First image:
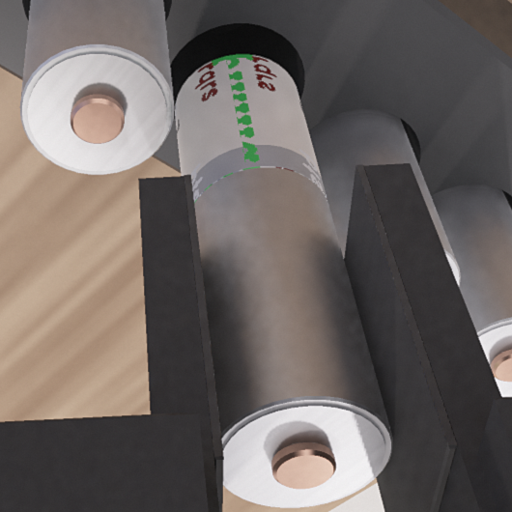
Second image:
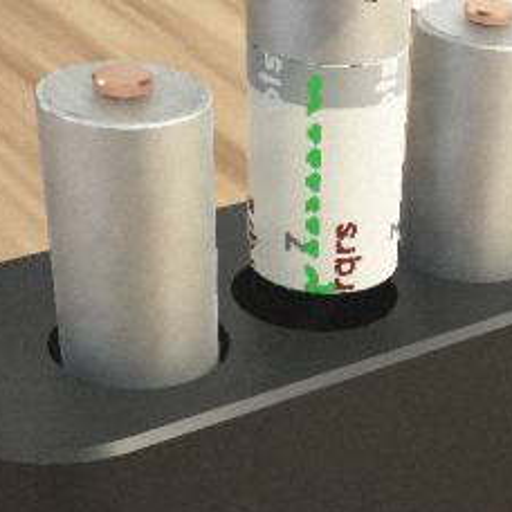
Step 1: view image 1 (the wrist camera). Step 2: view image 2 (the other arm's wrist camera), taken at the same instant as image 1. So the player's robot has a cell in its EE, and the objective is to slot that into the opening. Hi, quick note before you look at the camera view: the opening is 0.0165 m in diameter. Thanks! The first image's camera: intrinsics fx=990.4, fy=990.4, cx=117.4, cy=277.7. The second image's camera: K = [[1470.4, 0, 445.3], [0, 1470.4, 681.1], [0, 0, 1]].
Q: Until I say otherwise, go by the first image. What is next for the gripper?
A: It's lined up and straight, so push it straight in.
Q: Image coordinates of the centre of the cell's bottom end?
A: (236, 107)
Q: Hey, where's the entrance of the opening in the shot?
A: (234, 86)
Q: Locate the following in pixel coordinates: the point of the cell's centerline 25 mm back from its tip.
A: (263, 249)
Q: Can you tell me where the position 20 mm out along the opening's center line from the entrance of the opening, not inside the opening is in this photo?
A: (254, 192)
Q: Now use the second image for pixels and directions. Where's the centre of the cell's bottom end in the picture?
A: (323, 261)
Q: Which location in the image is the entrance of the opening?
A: (314, 290)
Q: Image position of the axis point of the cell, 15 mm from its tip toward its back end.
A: (326, 107)
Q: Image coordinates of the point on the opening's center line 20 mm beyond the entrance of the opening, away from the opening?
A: (319, 85)
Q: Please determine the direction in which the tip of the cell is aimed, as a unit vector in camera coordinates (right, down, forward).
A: [-0.08, 0.74, 0.66]
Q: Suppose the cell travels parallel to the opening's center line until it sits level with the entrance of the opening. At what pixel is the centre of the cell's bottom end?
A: (322, 292)
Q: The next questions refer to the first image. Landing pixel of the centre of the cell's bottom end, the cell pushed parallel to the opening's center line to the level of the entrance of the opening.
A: (233, 92)
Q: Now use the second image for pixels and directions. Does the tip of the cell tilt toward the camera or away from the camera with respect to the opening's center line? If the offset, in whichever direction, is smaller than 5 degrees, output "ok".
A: ok
